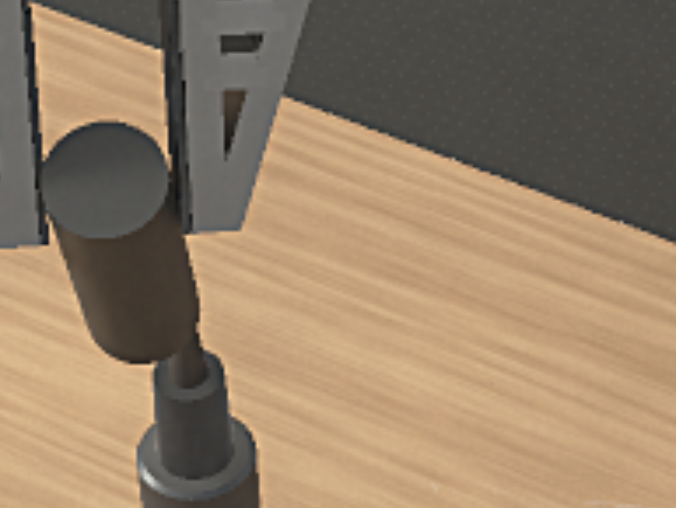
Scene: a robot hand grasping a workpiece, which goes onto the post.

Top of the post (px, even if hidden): [183, 320]
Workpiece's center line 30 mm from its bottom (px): [107, 189]
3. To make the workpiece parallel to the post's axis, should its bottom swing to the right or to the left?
Left
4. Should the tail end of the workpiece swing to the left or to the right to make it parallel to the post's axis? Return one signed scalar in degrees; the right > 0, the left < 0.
3.5
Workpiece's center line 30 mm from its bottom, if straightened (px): [117, 86]
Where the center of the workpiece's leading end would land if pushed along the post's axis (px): [145, 326]
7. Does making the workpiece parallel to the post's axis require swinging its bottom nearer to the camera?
Yes
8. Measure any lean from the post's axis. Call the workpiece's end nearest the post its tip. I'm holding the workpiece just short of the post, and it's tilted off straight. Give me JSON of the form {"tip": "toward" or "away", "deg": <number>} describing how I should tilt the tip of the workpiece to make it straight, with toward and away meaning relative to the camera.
{"tip": "toward", "deg": 22.0}
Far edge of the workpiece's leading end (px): [136, 259]
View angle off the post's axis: 43.8 degrees
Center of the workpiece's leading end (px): [143, 311]
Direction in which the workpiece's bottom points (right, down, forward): [0.03, 0.36, 0.93]
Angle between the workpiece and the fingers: 52.7 degrees
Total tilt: 22.3 degrees
